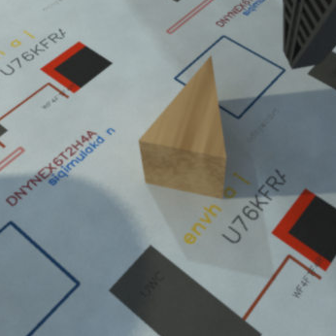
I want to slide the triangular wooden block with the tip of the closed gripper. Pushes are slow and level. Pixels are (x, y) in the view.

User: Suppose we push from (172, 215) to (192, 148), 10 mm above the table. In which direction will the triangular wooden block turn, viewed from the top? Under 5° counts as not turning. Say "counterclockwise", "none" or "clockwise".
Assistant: none

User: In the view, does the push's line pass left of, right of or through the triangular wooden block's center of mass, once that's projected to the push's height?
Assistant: Through it

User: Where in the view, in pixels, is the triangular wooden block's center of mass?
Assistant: (192, 137)

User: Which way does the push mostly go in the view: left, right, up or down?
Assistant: up
